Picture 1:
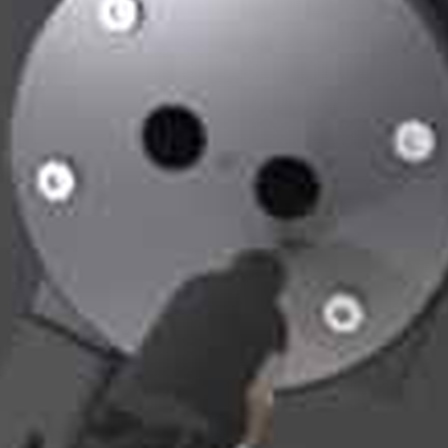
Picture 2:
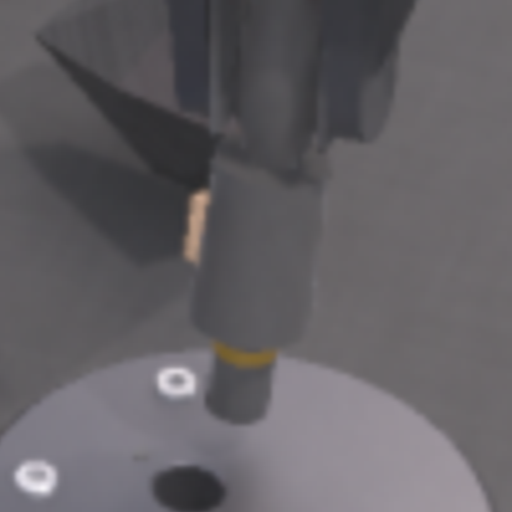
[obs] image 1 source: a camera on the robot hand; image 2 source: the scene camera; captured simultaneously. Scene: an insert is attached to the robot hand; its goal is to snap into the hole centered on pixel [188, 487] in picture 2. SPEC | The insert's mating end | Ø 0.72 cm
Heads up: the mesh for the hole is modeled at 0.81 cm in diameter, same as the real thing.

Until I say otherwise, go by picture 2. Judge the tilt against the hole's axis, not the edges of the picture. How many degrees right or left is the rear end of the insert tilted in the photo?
2° right.
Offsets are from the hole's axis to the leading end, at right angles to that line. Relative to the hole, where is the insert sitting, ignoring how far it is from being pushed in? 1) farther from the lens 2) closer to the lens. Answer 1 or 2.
1
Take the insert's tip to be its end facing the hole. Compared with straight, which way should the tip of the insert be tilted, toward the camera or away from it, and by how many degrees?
Away from the camera, 8°
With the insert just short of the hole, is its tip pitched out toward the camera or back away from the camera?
Out toward the camera
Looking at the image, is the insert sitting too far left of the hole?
No
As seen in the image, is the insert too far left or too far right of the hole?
Too far right
